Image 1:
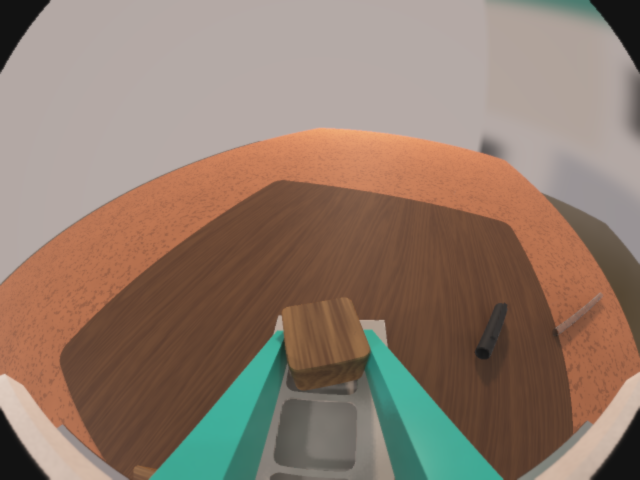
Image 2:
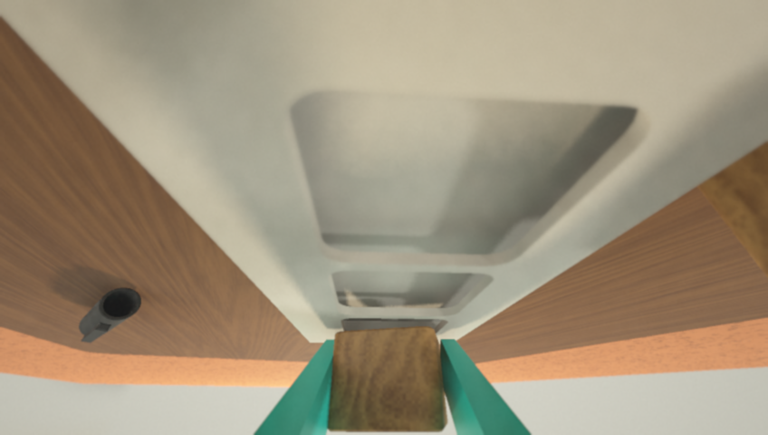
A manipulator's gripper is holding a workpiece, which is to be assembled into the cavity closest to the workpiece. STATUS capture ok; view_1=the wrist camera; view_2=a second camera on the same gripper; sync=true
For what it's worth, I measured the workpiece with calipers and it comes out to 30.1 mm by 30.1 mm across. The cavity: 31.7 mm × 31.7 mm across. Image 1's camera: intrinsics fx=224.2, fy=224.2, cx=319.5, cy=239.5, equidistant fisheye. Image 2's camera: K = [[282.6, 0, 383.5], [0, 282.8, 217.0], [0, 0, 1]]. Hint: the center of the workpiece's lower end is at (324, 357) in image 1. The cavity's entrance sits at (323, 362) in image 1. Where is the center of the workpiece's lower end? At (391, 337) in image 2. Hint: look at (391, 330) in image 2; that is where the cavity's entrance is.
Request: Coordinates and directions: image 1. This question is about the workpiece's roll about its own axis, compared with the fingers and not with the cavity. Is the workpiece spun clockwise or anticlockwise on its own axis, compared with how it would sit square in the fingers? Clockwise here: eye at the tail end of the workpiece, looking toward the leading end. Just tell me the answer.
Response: Anticlockwise

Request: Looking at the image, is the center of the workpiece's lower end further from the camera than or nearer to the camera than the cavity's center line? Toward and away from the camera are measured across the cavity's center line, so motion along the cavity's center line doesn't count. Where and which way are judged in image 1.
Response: Further

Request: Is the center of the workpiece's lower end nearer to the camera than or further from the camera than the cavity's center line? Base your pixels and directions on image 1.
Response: Further

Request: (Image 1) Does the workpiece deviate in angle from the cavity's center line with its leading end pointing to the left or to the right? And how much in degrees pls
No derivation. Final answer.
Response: Right, 1 degree

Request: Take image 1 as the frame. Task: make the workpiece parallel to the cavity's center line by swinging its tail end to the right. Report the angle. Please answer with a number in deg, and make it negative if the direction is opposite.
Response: 1

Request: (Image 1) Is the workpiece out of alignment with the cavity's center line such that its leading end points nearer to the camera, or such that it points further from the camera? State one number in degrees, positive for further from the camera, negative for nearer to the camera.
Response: 0

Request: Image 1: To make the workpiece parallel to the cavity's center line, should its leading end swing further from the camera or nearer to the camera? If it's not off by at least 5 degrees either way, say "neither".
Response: neither

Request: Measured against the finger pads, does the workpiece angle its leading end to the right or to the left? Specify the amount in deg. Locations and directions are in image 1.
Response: Right, 1 degree

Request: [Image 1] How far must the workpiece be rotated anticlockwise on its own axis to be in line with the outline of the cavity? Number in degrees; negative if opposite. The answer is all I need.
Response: -16

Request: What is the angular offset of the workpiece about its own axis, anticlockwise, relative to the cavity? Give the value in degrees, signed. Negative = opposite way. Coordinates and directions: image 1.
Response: 16
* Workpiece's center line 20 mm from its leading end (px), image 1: (323, 335)
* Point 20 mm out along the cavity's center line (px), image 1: (323, 342)
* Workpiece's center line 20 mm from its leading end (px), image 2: (392, 410)
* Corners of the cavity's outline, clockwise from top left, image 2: (339, 317), (451, 319), (429, 339), (345, 338)
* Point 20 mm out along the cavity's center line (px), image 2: (392, 402)
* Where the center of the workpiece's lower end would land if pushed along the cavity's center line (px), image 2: (390, 331)
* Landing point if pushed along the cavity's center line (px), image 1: (324, 358)
